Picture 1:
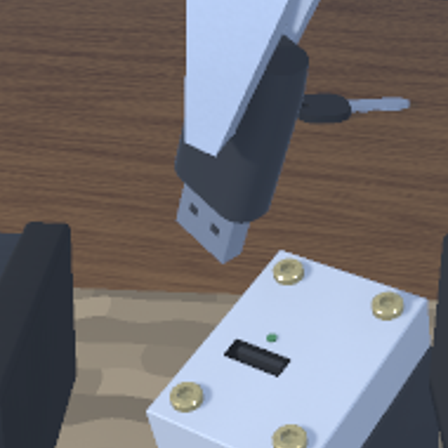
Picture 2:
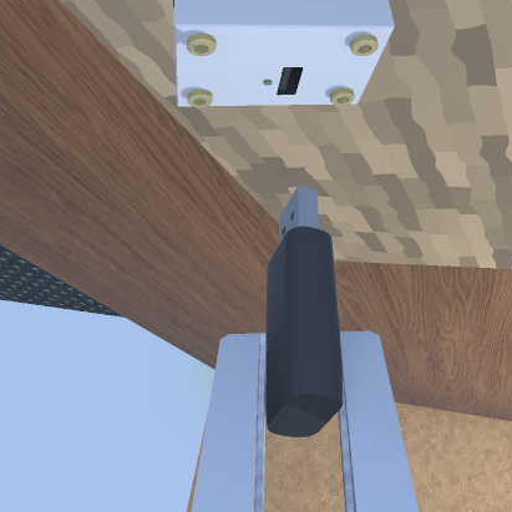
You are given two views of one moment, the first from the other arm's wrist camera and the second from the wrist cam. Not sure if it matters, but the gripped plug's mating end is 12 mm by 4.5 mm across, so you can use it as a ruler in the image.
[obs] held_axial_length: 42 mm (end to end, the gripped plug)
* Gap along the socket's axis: 28 mm
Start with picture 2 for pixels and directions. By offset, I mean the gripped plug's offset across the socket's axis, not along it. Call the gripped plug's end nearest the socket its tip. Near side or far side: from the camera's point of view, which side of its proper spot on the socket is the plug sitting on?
Far side
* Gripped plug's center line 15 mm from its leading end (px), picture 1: [224, 174]
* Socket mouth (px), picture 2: [289, 81]
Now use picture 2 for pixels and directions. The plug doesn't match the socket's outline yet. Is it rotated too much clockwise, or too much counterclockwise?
It's rotated too much clockwise.
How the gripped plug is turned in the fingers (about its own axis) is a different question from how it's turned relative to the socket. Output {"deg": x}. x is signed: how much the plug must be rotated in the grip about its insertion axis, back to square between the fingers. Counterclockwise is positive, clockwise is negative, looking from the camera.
{"deg": 21.5}
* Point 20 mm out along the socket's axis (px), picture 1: [240, 280]
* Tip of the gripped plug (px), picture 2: [297, 204]
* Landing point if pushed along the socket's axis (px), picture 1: [233, 347]
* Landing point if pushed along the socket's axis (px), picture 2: [285, 93]
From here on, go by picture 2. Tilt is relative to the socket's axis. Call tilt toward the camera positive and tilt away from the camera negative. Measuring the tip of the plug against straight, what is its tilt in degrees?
-20.2°
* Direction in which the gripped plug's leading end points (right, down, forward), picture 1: [-0.18, 0.70, 0.69]
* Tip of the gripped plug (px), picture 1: [208, 237]
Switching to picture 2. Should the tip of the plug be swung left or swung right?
It should be swung left.
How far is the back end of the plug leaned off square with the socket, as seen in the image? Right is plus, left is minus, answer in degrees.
-3.5°
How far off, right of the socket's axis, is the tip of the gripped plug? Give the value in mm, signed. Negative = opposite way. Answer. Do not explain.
-1
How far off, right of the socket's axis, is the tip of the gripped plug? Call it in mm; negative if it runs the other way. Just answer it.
-1
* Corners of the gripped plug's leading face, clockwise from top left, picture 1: [174, 220], [194, 210], [241, 253], [222, 265]
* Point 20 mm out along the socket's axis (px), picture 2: [298, 159]
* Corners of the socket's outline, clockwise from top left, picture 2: [283, 67], [303, 67], [295, 94], [276, 95]
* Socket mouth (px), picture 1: [257, 357]
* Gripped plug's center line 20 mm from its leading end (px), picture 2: [300, 288]
